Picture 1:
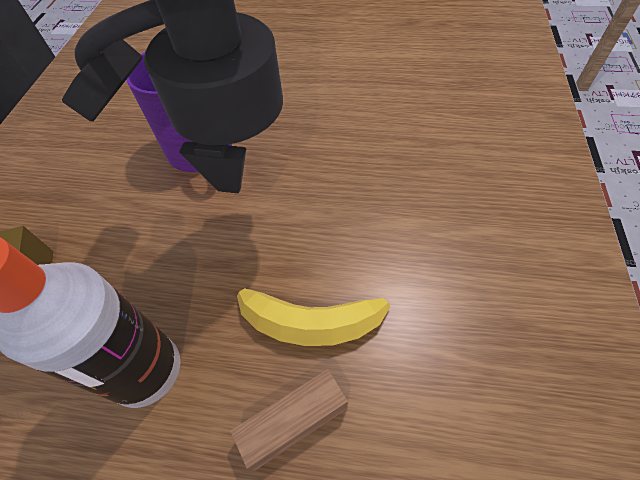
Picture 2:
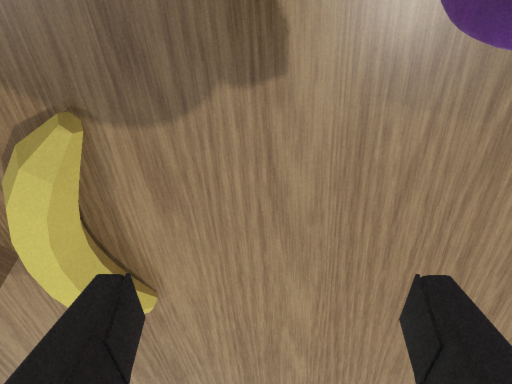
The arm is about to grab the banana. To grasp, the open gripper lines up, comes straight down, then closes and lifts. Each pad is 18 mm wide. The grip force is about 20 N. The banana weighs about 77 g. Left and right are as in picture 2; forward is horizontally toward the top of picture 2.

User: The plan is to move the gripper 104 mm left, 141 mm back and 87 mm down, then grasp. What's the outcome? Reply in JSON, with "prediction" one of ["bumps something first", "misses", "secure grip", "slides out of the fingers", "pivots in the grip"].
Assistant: {"prediction": "bumps something first"}

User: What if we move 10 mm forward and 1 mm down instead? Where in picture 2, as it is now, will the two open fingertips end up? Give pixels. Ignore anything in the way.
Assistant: (130, 265) and (416, 266)

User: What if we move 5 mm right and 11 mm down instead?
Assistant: (169, 260) and (417, 261)
